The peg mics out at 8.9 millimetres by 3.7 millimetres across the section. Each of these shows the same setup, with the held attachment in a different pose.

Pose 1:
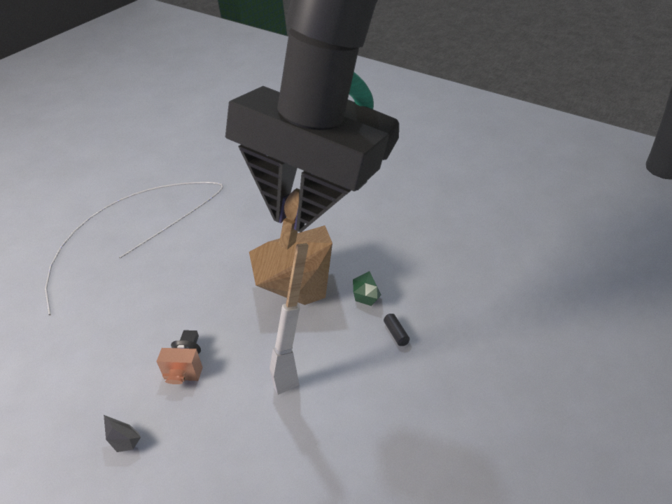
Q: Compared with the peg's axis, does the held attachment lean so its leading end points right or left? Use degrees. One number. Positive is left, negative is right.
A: 1
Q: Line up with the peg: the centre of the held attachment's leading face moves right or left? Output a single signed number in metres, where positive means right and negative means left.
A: 0.0114
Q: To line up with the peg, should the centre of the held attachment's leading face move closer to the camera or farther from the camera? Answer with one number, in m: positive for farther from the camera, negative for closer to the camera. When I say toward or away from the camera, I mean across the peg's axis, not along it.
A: 0.0061
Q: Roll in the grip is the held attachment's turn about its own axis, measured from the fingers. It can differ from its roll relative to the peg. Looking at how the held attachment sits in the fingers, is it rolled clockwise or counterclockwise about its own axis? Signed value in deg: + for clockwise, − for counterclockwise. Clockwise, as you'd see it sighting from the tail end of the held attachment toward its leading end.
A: 0
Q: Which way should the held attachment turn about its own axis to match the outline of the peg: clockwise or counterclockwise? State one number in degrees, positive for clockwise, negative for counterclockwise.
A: 37
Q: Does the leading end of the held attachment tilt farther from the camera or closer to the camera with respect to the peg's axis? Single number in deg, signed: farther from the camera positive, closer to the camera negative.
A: -3
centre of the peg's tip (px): [302, 244]

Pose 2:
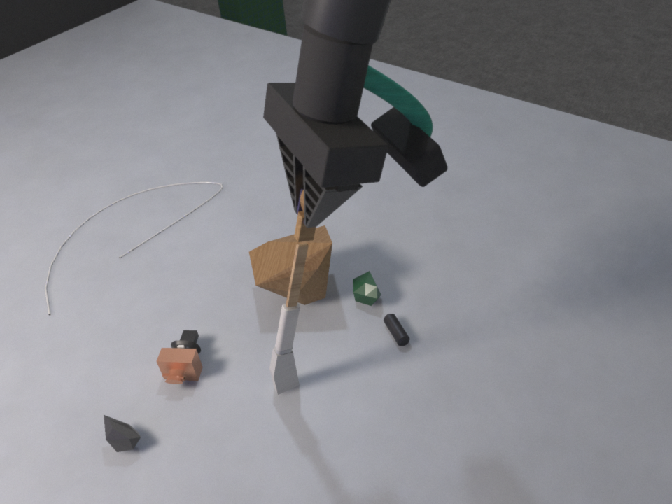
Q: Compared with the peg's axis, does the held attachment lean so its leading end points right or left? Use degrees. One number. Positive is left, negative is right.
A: 0
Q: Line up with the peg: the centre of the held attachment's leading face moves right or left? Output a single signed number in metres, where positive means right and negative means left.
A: 0.0000
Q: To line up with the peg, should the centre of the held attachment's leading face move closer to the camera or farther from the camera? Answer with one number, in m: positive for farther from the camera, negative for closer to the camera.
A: 0.0000
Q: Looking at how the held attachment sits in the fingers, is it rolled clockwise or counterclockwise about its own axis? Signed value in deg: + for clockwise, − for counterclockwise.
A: 0
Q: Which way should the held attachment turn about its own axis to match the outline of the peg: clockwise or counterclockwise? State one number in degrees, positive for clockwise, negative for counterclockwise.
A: 0
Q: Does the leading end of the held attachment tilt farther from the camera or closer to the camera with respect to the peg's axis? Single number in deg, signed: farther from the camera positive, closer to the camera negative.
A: 0
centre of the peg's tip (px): [302, 244]

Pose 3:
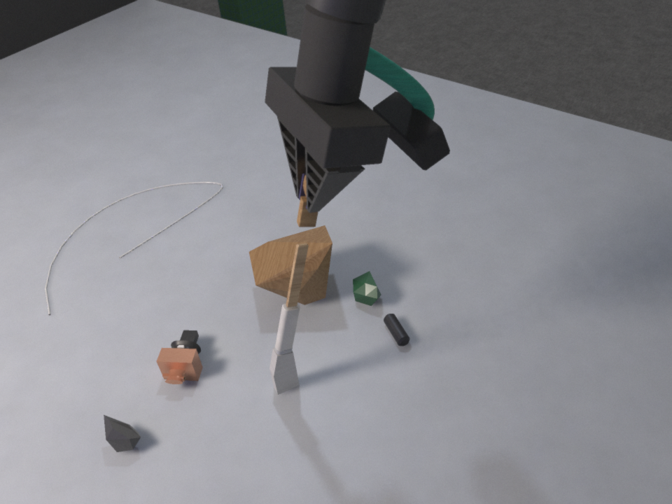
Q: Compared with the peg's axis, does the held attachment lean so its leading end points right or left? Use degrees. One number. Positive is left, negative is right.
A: 0
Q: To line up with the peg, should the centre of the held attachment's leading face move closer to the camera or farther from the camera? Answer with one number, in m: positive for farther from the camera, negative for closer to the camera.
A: -0.0049
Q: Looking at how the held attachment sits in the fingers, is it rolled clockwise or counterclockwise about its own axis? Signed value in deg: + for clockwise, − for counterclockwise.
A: 10
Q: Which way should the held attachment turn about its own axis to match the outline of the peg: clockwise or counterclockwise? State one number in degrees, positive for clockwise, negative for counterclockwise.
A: -10
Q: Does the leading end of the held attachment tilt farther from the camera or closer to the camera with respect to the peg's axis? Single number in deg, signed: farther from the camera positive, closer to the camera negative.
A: -1
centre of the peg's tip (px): [302, 244]

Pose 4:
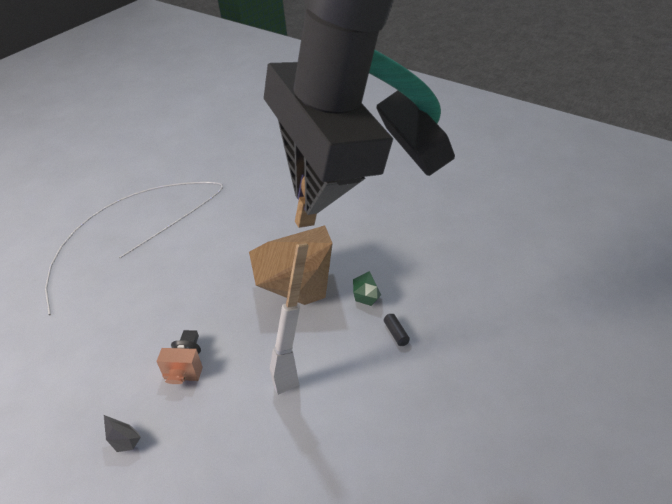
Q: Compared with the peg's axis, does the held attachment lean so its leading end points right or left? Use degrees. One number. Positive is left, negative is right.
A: 1
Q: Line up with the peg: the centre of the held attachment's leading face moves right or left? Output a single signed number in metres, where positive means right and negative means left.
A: 0.0014
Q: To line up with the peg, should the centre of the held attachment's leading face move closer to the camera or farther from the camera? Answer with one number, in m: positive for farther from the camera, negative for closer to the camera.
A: 0.0035
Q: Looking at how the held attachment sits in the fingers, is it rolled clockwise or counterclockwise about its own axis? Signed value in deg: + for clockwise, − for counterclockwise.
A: 0
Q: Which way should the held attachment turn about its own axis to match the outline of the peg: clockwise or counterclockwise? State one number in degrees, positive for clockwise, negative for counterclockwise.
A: 0
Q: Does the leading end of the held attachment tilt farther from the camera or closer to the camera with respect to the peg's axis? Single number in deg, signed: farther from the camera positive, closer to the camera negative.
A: 6
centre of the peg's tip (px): [302, 244]

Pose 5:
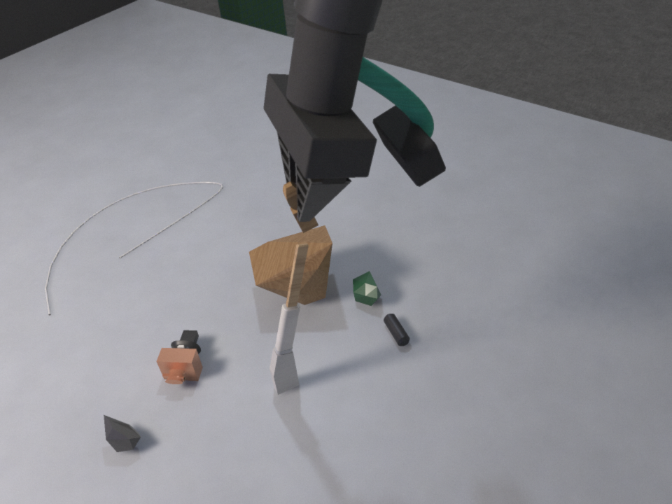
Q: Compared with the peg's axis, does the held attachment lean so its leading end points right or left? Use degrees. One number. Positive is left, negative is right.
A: -26
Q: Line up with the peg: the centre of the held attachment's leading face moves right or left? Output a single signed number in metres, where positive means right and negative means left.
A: -0.0025
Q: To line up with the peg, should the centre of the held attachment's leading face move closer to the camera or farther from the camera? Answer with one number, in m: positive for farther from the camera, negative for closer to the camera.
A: -0.0037
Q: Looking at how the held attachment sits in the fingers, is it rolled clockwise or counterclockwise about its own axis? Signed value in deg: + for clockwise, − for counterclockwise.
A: 2
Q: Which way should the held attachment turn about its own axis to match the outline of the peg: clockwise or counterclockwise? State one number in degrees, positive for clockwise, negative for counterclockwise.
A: -7
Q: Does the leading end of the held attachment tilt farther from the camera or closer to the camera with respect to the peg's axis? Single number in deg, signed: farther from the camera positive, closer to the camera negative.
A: 19
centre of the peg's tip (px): [302, 244]

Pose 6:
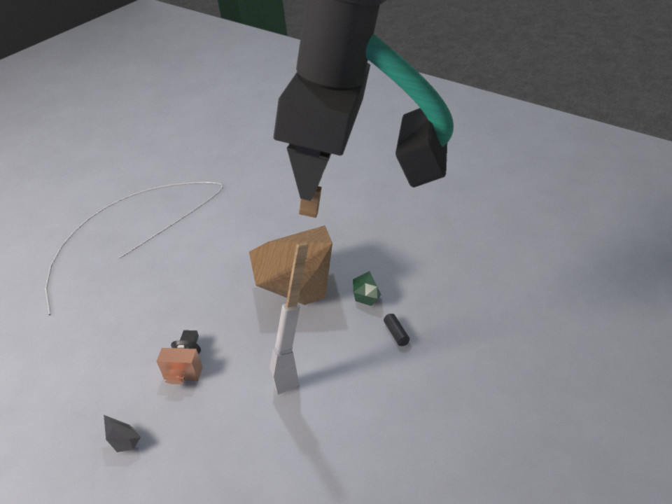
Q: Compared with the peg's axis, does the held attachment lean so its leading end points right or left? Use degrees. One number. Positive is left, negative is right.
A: -2
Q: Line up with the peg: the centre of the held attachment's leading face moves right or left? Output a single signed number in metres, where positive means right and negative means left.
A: -0.0001
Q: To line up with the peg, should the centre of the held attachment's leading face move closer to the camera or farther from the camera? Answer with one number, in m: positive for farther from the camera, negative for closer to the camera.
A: 0.0000
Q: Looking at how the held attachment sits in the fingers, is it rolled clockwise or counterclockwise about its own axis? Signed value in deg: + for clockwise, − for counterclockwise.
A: 0
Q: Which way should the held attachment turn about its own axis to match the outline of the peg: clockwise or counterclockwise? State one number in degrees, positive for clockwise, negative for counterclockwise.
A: -36
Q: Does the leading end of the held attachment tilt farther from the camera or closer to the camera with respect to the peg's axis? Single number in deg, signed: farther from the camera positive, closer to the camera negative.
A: 1
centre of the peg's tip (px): [302, 244]

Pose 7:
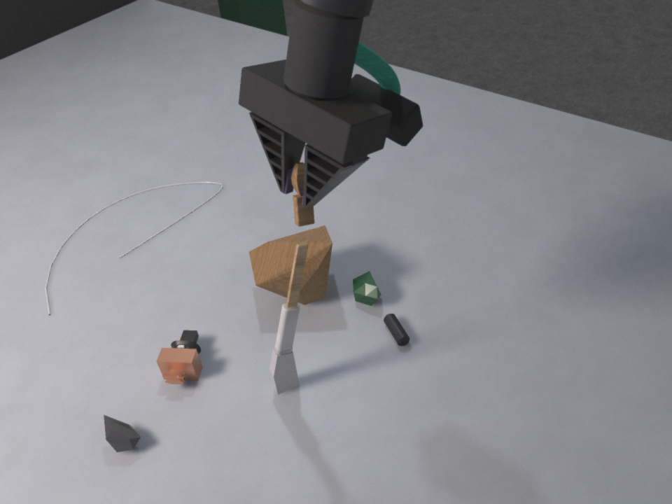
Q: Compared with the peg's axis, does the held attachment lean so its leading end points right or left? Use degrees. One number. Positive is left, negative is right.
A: -14
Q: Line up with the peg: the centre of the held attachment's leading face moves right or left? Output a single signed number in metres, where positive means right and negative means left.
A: 0.0012
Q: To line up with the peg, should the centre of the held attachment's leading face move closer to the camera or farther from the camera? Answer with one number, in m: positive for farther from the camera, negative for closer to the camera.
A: -0.0018
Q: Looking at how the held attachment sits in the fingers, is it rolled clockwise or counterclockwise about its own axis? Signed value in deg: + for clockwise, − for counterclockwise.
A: 24
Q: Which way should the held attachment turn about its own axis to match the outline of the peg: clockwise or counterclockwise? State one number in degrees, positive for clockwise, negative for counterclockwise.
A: -1
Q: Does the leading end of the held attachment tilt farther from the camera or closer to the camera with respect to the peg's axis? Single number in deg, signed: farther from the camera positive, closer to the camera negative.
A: -14
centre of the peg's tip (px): [302, 244]

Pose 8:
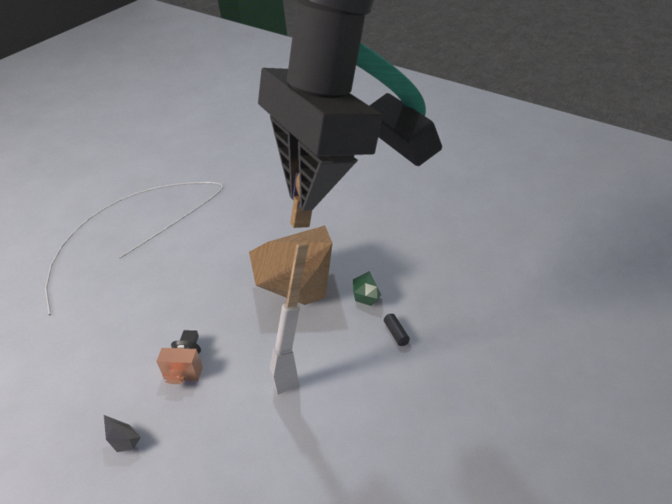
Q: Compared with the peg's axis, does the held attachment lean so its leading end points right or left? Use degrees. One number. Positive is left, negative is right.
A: -1
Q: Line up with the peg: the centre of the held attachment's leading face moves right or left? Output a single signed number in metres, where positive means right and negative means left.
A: 0.0046
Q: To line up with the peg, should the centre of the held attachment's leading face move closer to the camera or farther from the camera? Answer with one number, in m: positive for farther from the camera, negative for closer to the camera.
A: -0.0014
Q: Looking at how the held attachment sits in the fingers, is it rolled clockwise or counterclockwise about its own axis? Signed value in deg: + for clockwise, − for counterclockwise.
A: 4
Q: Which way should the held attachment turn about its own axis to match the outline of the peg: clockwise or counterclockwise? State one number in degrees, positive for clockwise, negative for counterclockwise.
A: -4
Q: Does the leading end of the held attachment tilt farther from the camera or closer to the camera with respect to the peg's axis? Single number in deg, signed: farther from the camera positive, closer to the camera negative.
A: -6
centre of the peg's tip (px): [302, 244]
